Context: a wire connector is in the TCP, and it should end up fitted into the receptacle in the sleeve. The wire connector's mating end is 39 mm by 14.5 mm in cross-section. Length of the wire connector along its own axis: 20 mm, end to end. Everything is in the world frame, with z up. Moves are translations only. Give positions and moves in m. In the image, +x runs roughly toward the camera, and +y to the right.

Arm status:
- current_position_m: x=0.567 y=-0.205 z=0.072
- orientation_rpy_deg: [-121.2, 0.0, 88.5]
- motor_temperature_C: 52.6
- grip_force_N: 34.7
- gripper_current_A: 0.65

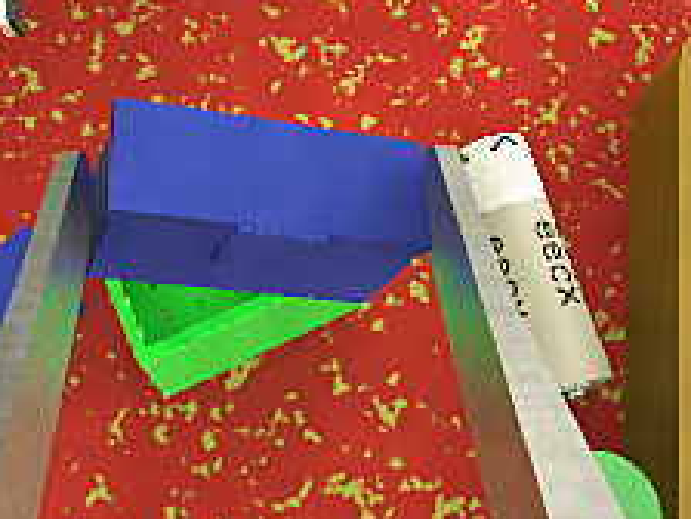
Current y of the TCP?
-0.205 m
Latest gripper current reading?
0.65 A
